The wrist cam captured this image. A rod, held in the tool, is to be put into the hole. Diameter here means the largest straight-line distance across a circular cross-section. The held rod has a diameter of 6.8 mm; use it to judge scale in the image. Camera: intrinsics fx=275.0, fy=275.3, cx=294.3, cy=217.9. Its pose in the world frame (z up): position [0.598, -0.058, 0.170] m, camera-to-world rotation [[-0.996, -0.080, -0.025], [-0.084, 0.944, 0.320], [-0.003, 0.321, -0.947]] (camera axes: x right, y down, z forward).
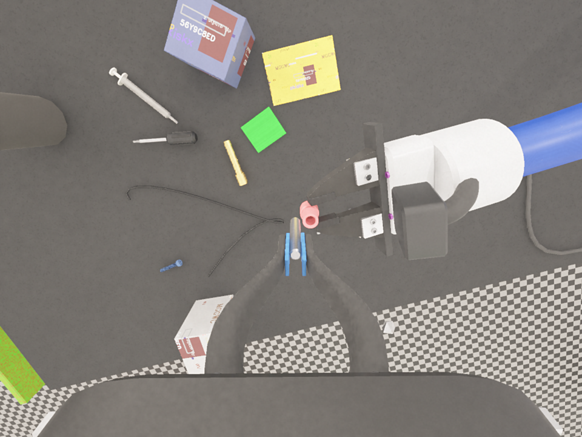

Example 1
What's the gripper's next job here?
Move the rod 11 mm to the right and 5 mm further from the camera. Then push it straight in.
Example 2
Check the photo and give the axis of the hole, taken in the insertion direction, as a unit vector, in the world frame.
[0.01, -0.09, -1.00]
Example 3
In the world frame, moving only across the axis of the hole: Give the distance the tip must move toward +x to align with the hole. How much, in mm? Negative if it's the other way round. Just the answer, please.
-11
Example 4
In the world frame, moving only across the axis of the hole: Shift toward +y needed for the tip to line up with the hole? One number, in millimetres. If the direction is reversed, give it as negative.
3
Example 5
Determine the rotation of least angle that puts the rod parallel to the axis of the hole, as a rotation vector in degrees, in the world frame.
[0, 0, 0]
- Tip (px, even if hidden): (295, 221)
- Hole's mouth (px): (310, 221)
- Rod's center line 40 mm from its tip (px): (295, 251)
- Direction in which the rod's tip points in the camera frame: [0.00, -0.41, 0.91]
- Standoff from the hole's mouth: 10 mm
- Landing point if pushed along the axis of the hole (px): (295, 215)
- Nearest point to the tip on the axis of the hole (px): (311, 227)
